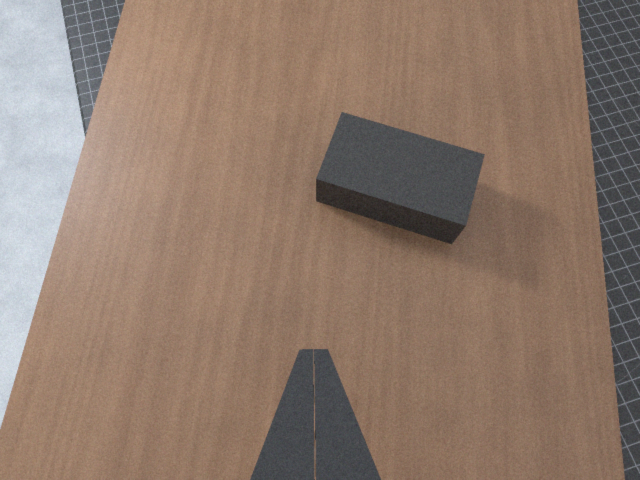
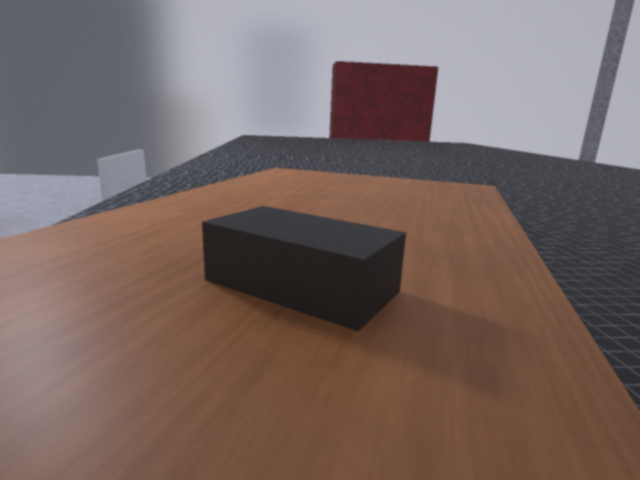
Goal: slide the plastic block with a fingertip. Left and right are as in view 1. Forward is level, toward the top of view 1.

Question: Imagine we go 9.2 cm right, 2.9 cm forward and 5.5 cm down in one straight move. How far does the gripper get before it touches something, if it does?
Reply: All the way
